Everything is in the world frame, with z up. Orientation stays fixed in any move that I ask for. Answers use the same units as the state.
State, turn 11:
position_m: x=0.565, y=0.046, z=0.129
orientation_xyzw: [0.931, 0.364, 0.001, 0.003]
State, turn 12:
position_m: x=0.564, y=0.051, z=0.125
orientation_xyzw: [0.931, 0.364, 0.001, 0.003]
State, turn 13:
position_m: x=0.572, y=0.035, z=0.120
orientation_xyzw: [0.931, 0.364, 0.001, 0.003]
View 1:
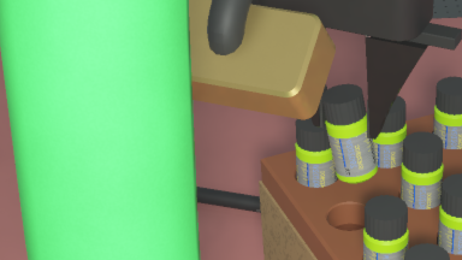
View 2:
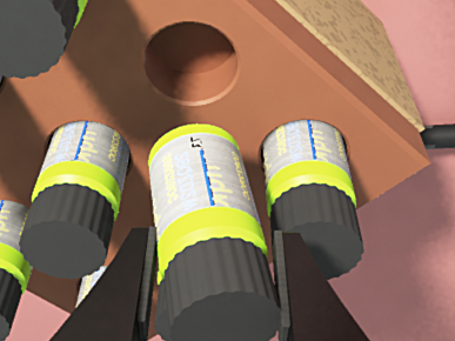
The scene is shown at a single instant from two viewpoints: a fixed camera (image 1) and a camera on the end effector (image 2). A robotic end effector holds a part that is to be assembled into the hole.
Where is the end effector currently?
x=0.572, y=0.035, z=0.120

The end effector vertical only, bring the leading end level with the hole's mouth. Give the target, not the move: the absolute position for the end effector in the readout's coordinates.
x=0.572, y=0.035, z=0.104

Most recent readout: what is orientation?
[0.931, 0.364, 0.001, 0.003]

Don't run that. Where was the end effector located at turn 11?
x=0.565, y=0.046, z=0.129
